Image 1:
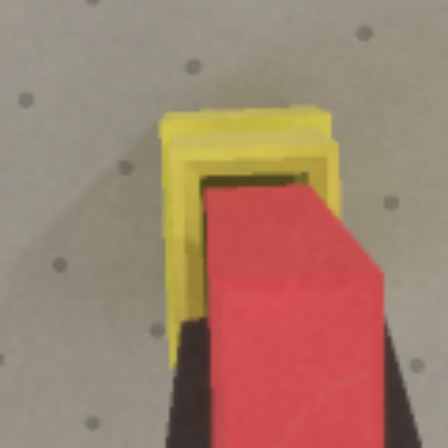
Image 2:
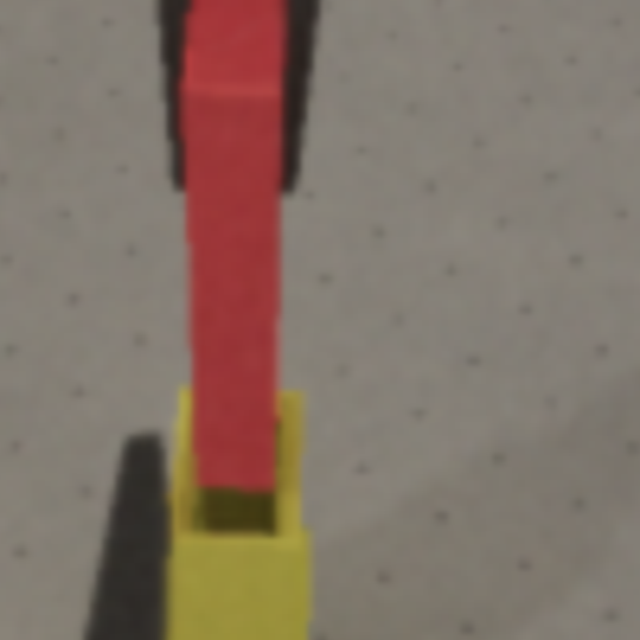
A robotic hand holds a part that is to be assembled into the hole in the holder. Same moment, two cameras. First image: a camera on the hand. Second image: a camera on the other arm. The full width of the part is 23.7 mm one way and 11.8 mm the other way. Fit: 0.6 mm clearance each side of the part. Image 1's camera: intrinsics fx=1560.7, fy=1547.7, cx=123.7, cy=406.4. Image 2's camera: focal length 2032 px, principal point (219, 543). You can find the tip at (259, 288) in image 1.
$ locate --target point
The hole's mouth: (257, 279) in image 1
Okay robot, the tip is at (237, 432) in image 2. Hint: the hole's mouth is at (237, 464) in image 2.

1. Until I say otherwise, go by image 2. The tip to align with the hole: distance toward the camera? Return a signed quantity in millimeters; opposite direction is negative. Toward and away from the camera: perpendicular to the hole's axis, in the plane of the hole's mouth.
0.0
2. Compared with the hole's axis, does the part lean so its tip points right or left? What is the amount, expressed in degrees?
0.0°
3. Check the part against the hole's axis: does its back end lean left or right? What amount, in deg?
0.0°
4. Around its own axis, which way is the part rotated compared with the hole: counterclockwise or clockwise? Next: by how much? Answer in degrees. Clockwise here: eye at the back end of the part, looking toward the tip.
0.0°
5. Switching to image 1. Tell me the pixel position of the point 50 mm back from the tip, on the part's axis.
(281, 375)
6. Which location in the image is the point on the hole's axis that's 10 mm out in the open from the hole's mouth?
(260, 292)
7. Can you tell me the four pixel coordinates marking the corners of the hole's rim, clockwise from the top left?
(199, 177), (310, 173), (313, 379), (206, 382)
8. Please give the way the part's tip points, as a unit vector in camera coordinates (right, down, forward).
[0.05, -0.22, 0.97]
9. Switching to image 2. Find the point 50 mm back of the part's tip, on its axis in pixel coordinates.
(236, 180)
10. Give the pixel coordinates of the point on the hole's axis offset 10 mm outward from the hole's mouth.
(237, 421)
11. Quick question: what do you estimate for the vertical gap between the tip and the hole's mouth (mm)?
7.4 mm
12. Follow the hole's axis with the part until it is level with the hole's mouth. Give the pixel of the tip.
(237, 464)
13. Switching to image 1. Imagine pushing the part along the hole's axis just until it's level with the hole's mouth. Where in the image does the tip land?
(257, 279)
